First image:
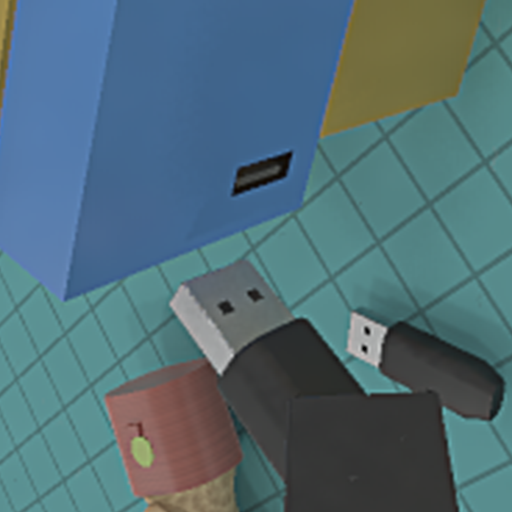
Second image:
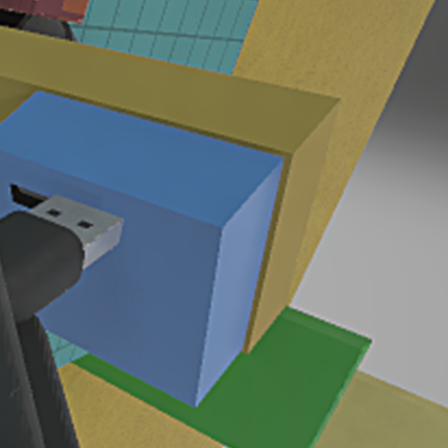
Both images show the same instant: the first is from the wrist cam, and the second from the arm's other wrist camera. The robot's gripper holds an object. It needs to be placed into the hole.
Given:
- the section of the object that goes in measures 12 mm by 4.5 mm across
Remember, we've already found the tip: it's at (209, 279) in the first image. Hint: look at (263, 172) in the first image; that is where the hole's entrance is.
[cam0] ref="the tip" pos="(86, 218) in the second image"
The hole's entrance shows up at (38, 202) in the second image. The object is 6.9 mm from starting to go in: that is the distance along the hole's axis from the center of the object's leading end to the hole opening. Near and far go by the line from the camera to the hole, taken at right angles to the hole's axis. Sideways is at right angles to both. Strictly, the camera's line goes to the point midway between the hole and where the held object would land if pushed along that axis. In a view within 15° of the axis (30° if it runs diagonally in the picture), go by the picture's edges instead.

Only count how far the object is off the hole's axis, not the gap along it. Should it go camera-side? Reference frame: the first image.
No.
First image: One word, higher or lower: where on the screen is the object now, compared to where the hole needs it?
lower
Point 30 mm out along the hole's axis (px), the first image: (426, 272)
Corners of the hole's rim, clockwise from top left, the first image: (237, 167), (293, 150), (286, 177), (230, 197)
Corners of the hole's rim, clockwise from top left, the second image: (9, 182), (66, 204), (67, 223), (12, 201)
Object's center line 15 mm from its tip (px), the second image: (31, 255)
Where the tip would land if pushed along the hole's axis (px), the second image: (112, 192)
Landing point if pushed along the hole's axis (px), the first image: (174, 254)
